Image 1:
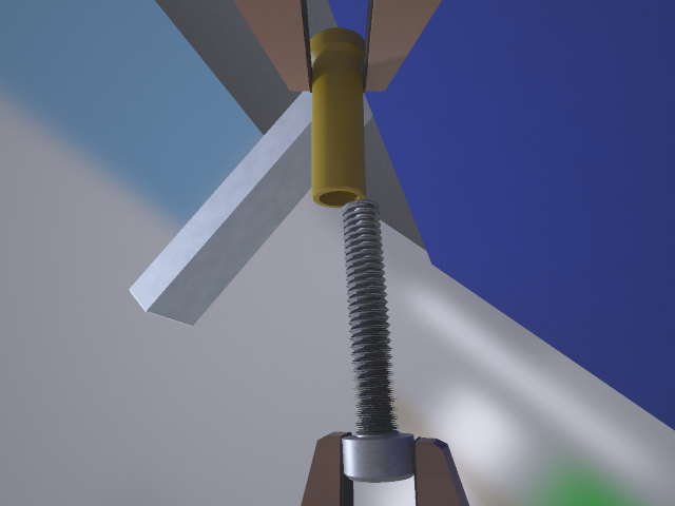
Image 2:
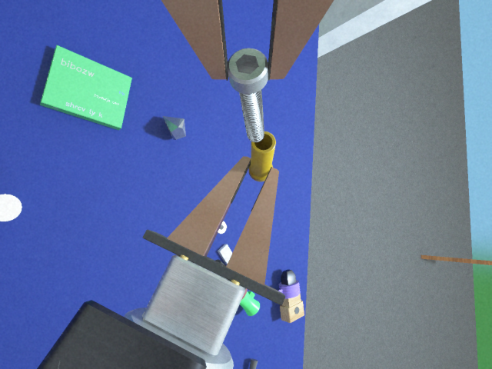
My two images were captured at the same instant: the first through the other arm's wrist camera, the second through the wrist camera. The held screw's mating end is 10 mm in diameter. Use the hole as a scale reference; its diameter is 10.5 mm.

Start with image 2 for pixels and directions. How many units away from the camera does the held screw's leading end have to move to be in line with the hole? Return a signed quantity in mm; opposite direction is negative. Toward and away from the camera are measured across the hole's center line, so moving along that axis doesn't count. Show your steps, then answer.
Image 2: tip at (255, 134), hole at (263, 141)
Image 1: tip at (360, 207), hole at (338, 198)
Let g be the gap along the axis, d the offset away from image 2's camera, and s the offset to the right in image 2
s ≈ -4.8 mm
In image 2 it looks 3.5 mm out along the axis: 0.45 g + 0.89 d + 0.03 s = 3.5
In image 1 it looks 2.2 mm out along the axis: 0.93 g + 0.35 d + 0.12 s = 2.2
Solving: g = 1.8 mm, d = 3.2 mm
Final answer: -3.2
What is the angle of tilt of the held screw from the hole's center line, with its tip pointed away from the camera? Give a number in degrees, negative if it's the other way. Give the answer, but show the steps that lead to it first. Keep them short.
If it were straight, the held screw would be seen about 28° from end-on
It's seen about 24° from end-on
Its back end leans 28 - 24 = 4° toward the camera, so its tip points away from the camera
Final answer: 4
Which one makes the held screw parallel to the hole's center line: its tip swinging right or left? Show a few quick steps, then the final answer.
Tip at (255, 134)
50 mm back along its center line: (249, 84)
If it were straight, that would be at (258, 77)
The difference has a component of 8.2 px left
At about 2.43 px/mm, that's 8.2 / 2.43 = 3.4 mm
Its back end leans asin(3.4 / 50) = 4° that way, so its tip points right
Final answer: Left
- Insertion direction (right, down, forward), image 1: [-0.01, -0.97, 0.25]
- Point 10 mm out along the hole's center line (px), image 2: (264, 133)
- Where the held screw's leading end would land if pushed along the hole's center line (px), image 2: (255, 136)
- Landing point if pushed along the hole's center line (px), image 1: (360, 200)
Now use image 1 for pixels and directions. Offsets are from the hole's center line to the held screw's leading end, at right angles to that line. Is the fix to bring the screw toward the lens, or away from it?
Toward the lens, 1.6 mm.
